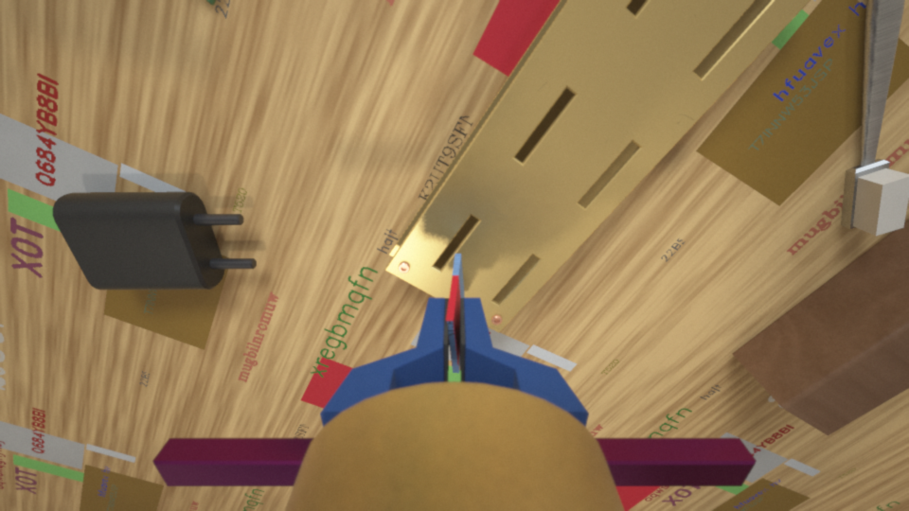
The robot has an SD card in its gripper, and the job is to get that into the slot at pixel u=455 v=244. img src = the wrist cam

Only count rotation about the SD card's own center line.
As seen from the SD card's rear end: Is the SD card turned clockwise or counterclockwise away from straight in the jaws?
counterclockwise
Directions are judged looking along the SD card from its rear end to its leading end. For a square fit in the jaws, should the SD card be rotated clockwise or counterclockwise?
clockwise
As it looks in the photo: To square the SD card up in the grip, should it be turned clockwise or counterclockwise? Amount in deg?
4° clockwise
